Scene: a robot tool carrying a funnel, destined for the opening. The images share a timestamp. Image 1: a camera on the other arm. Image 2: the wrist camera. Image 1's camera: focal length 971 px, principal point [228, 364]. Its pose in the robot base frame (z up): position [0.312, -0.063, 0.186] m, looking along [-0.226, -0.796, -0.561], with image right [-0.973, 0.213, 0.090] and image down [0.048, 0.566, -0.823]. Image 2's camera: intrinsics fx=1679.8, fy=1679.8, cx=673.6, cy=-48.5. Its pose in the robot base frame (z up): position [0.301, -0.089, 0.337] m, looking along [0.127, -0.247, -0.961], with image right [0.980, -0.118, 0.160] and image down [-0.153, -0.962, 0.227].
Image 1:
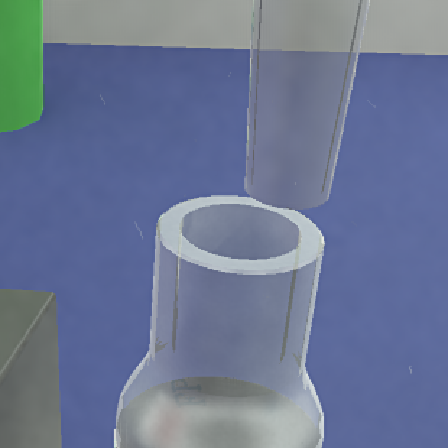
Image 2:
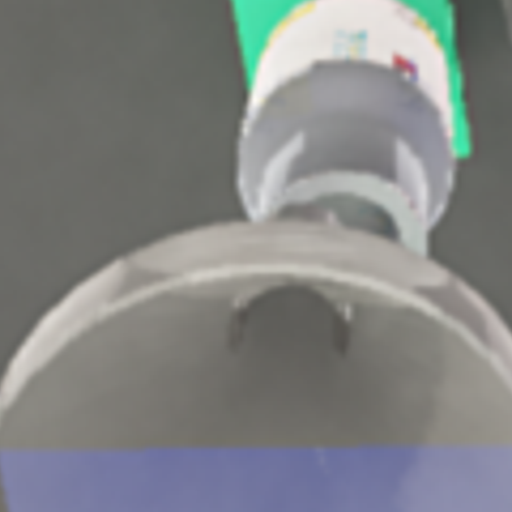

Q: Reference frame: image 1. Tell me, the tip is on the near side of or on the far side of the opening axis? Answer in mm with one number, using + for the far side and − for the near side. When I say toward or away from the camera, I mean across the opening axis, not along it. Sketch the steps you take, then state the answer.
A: Image 1: tip at [287, 190], opening at [240, 230]
Image 2: tip at [300, 242], opening at [340, 251]
Let g be the gap along the axis, d the offset away from image 1's camera, and s the offset to the right in image 1
s ≈ 5.3 mm
In image 1 it looks 5.5 mm out along the axis: 0.9 g + 0.44 d - 0.01 s = 5.5
In image 2 it looks -0.9 mm out along the axis: 0.39 g + 0.92 d - 0.06 s = -0.9
Solving: g = 8.2 mm, d = -4.1 mm
=> -4.1
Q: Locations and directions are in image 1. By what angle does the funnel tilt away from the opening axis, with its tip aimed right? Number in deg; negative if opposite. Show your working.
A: Tip at [287, 190]
20 mm back along its center line: [307, 27]
If it were straight, that would be at [308, 27]
The difference has a component of 1.6 px left
At about 8.85 px/mm, that's 1.6 / 8.85 = 0.2 mm
Its back end leans asin(0.2 / 20) = 1° that way, so its tip points right
=> 1
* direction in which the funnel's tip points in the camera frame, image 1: [-0.08, 0.82, 0.57]
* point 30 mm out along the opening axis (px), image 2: [332, 356]
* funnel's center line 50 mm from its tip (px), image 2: [277, 443]
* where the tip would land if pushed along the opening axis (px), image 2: [303, 216]
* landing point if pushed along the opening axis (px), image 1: [279, 249]
